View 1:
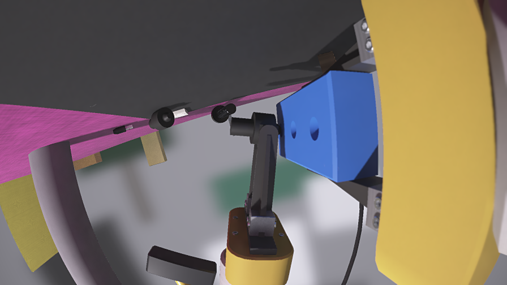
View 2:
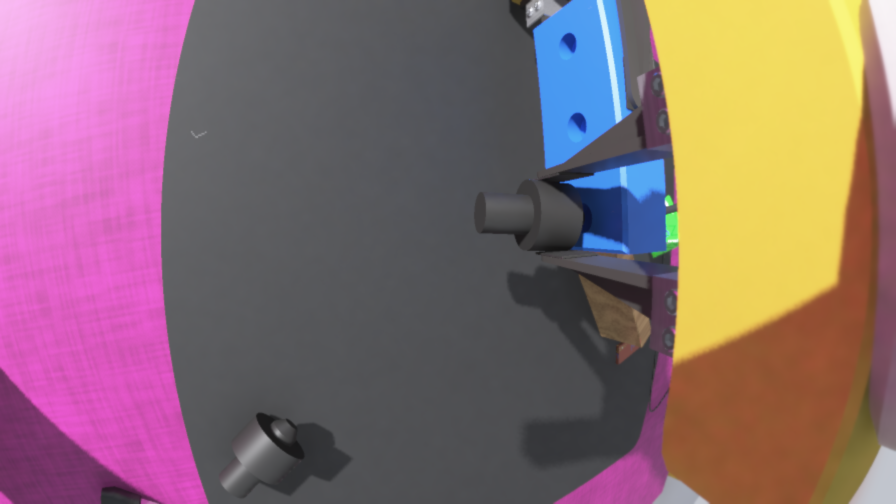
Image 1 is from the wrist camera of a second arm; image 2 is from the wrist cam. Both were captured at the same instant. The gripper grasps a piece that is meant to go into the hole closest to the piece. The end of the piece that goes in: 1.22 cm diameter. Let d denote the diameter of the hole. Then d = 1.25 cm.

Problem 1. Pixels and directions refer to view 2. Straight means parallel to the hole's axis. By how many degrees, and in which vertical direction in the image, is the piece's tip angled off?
4° down
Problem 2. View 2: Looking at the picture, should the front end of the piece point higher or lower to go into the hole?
higher
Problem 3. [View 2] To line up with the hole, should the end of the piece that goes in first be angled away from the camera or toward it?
away
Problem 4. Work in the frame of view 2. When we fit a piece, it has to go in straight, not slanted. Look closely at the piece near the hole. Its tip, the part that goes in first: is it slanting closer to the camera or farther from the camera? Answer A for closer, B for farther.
A
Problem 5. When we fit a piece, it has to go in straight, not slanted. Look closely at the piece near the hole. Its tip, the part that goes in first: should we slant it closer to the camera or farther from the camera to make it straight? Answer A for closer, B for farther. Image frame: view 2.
B
